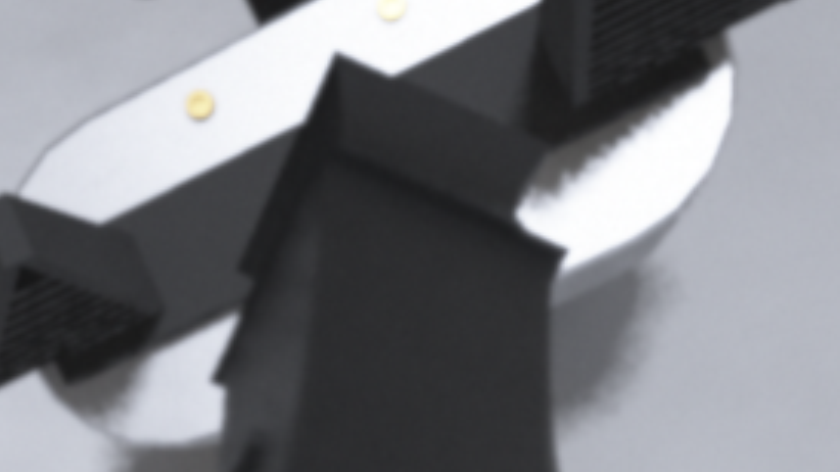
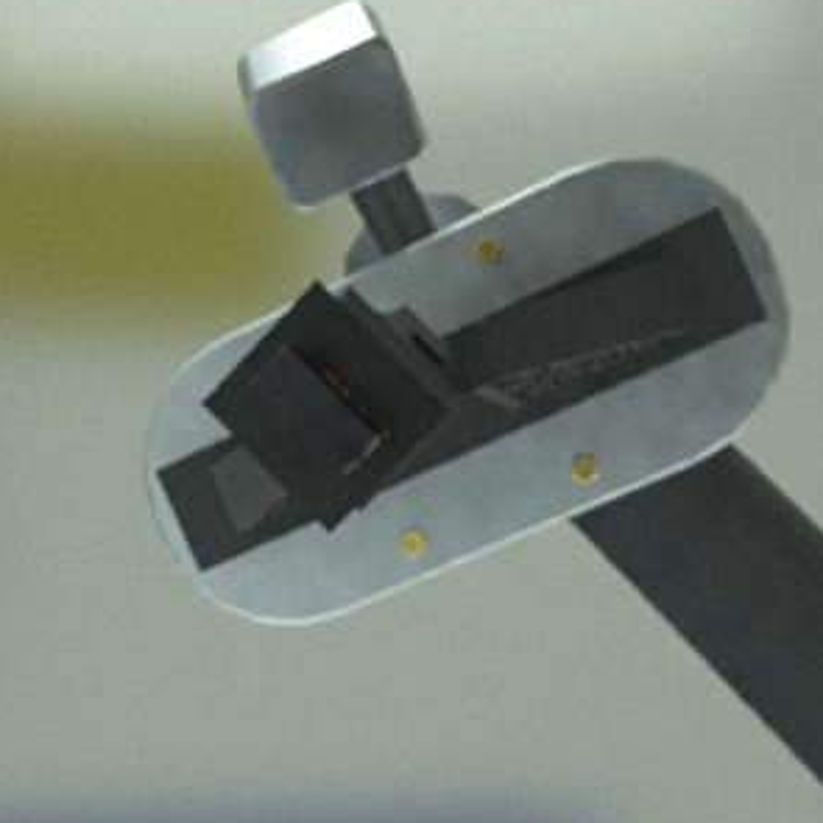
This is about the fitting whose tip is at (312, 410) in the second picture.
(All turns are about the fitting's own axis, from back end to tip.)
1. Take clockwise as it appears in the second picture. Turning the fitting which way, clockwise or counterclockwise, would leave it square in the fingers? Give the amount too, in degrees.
clockwise, 21°
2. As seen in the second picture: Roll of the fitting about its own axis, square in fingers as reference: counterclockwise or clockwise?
counterclockwise
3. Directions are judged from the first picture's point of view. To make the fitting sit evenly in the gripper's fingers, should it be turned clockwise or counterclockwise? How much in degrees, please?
counterclockwise, 21°
